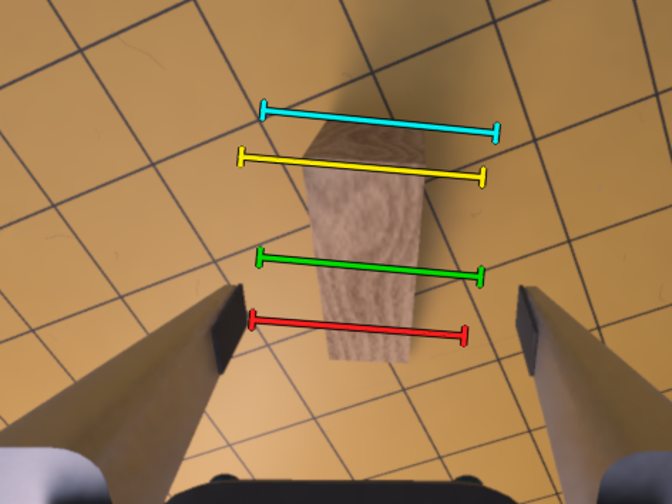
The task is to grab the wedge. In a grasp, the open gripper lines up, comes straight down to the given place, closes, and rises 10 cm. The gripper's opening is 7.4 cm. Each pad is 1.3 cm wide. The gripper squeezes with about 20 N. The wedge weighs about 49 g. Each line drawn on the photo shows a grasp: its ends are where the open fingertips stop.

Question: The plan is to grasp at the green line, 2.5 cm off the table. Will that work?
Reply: Yes.
